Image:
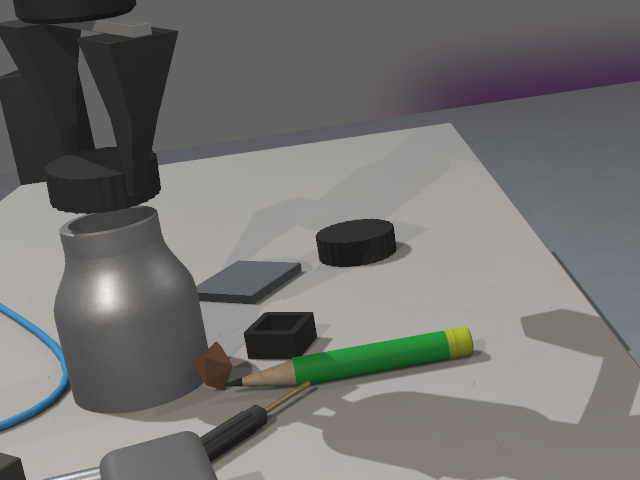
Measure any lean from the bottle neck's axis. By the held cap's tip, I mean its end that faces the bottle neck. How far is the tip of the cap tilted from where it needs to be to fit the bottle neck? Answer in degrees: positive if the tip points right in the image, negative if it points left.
-3.2°
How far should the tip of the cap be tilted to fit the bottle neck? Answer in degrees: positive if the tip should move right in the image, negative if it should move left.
+3.2°
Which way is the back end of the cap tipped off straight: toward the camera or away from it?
The back end is tipped toward the camera.
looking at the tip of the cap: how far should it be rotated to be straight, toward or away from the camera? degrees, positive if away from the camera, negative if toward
-6.1°
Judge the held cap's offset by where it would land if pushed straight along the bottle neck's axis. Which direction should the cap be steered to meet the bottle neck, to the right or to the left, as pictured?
It should be steered to the left.
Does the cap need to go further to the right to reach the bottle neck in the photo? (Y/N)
N
